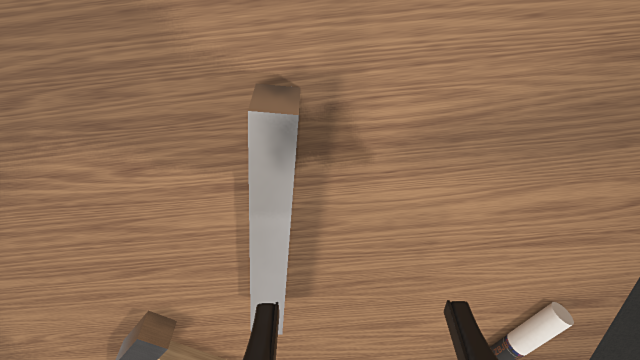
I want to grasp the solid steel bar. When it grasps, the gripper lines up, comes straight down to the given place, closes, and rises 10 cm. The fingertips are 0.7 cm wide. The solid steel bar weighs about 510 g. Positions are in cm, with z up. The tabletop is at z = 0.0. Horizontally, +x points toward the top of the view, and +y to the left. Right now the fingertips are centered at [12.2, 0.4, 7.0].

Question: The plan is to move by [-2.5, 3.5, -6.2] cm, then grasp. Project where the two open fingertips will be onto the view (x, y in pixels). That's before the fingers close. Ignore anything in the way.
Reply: [223, 232] and [337, 231]

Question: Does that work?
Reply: Yes
